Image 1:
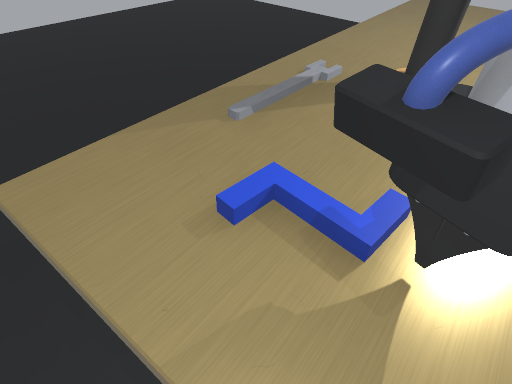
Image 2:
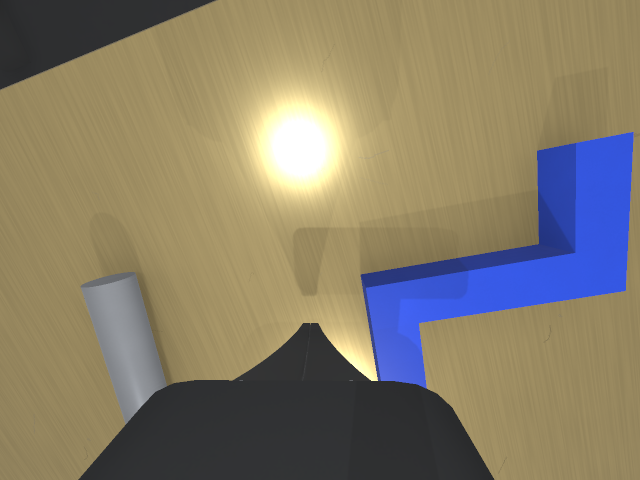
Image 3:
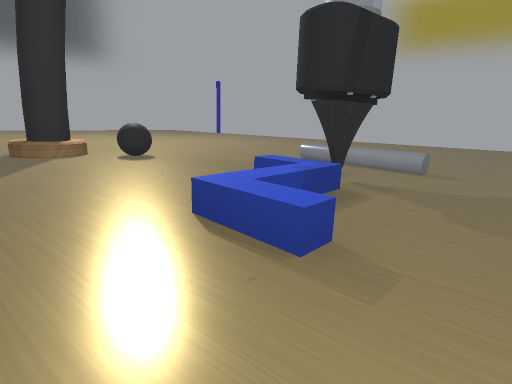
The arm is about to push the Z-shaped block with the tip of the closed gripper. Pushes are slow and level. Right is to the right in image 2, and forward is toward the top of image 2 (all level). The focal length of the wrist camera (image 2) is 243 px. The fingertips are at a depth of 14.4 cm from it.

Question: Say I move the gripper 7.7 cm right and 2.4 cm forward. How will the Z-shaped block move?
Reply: It slides along with almost no turn.

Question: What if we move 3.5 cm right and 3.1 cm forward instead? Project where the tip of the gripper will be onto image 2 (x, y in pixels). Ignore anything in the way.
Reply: [372, 278]
